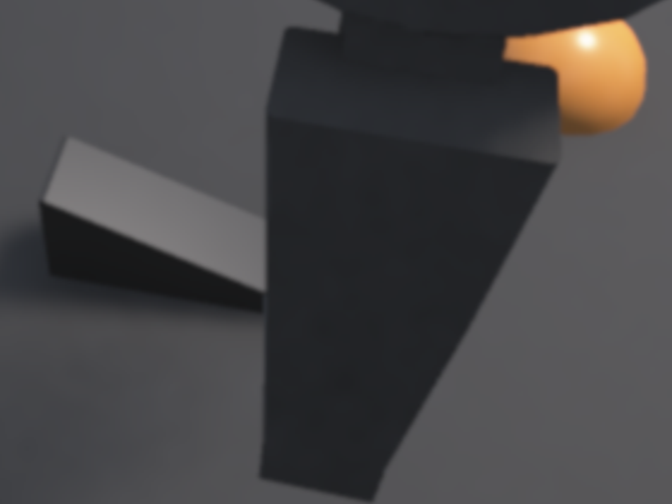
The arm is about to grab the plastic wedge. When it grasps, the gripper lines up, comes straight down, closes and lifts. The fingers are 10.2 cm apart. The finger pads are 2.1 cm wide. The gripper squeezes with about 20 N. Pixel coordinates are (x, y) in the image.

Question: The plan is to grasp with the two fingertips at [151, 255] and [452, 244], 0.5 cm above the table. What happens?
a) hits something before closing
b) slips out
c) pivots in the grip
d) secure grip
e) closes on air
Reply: a
